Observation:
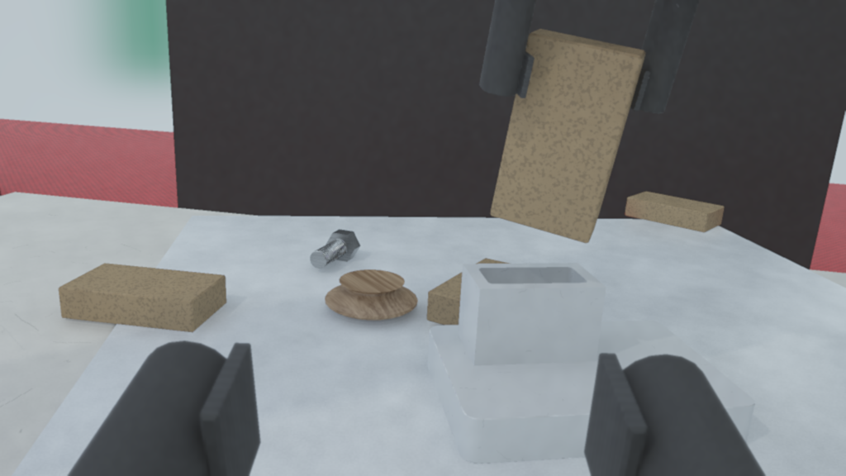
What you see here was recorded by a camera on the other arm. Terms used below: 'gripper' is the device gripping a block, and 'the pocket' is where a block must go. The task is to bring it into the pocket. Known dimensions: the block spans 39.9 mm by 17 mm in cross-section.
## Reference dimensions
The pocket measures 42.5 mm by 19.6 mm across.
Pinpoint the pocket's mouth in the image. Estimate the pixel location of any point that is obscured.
(532, 275)

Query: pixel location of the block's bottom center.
(542, 222)

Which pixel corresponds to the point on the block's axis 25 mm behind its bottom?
(556, 164)

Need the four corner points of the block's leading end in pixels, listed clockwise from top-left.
(501, 203), (592, 229), (586, 243), (491, 215)

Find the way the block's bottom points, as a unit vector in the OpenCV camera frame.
[-0.15, 0.89, 0.43]

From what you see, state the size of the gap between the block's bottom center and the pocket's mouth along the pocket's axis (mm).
24.8

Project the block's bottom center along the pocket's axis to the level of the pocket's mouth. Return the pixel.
(536, 280)

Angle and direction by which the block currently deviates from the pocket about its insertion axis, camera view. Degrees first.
30° clockwise

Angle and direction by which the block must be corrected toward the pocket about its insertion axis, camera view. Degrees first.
30° counterclockwise

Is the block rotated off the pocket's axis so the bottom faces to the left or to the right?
Left

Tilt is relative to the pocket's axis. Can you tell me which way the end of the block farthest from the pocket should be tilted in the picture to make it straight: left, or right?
Left

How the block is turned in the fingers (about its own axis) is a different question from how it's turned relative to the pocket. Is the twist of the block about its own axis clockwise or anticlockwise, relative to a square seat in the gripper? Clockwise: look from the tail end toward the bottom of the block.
Clockwise

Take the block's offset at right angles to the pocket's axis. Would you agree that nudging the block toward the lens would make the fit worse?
Yes

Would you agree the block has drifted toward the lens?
Yes

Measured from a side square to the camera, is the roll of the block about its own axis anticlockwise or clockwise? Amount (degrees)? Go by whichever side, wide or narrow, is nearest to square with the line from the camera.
7 deg clockwise

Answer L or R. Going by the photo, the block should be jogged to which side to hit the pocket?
L

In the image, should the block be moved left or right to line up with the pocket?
Left

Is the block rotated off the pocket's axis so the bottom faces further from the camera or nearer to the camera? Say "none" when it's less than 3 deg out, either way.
Further

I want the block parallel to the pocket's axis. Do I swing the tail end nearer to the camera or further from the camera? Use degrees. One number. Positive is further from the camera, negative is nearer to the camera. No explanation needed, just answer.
8
